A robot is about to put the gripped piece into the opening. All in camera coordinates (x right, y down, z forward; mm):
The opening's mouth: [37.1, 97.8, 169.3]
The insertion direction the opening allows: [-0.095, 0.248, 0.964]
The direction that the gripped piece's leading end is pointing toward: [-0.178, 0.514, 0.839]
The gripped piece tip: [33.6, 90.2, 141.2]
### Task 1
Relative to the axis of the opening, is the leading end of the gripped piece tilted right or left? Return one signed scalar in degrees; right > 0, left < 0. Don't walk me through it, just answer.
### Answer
-5
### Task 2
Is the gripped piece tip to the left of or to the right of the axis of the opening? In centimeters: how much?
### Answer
0.6 cm left
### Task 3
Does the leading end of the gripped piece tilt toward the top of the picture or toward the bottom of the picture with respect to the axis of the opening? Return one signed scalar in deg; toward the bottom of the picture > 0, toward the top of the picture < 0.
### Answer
17
